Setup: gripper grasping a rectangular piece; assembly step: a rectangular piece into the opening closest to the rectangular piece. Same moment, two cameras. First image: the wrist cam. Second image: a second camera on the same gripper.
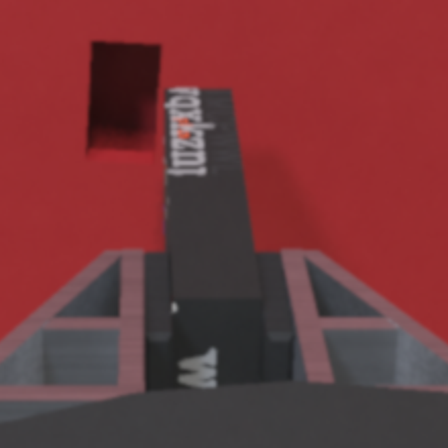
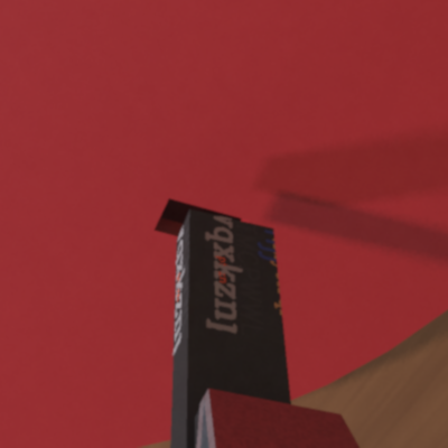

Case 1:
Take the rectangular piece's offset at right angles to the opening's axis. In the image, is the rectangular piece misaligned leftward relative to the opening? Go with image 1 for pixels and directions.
No
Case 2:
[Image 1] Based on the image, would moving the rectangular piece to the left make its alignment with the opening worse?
No
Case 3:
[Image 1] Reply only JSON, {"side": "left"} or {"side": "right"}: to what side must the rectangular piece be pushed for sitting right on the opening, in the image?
{"side": "left"}
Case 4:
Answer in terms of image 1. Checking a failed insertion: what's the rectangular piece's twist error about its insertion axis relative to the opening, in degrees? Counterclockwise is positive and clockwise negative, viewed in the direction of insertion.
3°
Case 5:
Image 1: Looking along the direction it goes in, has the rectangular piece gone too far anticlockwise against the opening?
Yes
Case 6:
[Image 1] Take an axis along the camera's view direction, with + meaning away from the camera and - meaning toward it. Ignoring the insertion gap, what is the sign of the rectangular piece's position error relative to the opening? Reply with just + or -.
+
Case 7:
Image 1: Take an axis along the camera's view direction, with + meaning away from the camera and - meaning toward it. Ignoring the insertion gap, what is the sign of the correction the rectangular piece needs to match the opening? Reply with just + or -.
-
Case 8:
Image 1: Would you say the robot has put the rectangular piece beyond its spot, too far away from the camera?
Yes
